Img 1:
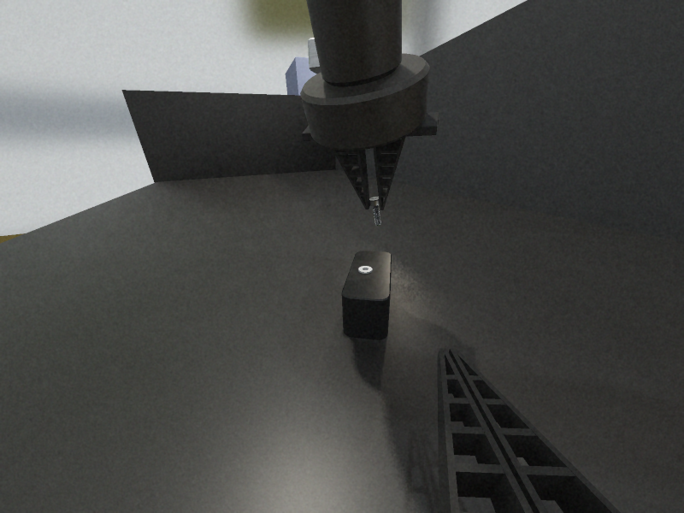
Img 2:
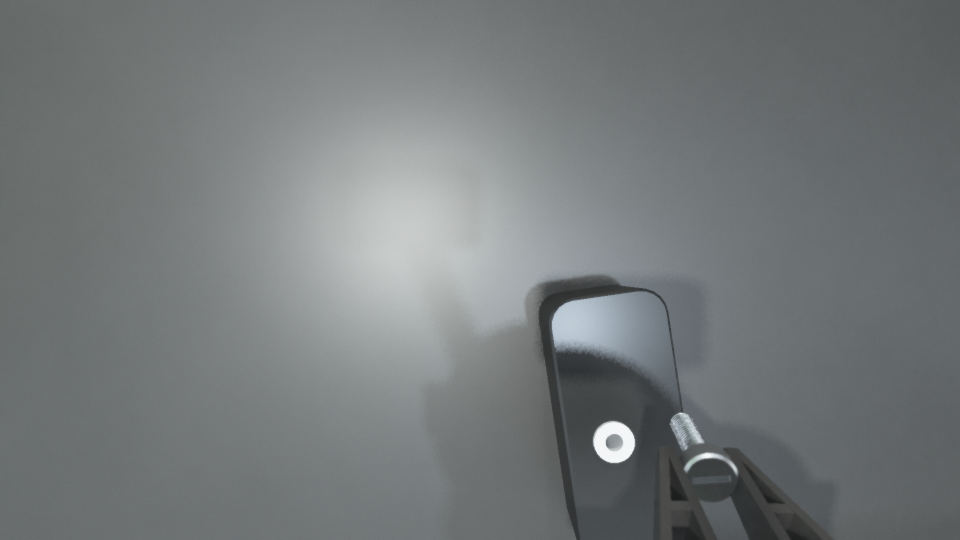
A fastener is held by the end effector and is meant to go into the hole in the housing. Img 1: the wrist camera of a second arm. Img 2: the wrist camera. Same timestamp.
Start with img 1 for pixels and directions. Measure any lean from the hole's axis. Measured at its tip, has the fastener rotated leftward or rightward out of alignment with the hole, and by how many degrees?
Rightward, 9°
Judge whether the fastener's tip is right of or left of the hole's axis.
Right
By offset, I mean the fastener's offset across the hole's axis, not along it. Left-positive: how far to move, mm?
12.0 mm
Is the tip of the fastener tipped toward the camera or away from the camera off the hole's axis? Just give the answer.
Away
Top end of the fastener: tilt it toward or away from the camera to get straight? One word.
away
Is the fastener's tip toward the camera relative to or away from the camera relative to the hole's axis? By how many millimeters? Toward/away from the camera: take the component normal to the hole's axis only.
Away, 17.4 mm
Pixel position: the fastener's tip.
(378, 224)
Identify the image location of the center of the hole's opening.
(365, 268)
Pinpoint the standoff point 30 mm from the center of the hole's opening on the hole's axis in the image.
(365, 241)
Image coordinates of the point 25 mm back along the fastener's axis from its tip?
(374, 200)
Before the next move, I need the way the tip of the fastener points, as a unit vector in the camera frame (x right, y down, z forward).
[0.21, 0.83, 0.51]
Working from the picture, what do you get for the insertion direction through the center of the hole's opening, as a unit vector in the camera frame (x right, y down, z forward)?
[0.03, 0.90, 0.43]
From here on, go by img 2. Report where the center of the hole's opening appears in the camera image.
(614, 442)
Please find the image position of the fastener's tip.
(681, 423)
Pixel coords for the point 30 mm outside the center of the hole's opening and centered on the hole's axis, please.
(639, 478)
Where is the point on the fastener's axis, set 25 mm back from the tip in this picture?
(708, 474)
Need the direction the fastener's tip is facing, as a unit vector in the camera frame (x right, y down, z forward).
[0.16, -0.15, 0.98]
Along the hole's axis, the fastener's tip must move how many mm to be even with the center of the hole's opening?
41.9 mm
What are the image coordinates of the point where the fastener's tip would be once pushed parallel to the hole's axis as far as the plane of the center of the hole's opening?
(637, 386)
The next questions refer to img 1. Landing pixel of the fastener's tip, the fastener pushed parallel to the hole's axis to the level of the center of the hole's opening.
(377, 261)
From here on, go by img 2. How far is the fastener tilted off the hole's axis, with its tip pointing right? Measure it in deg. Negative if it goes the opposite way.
7
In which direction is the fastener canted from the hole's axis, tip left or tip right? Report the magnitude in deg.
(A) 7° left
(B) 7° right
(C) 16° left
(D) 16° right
B
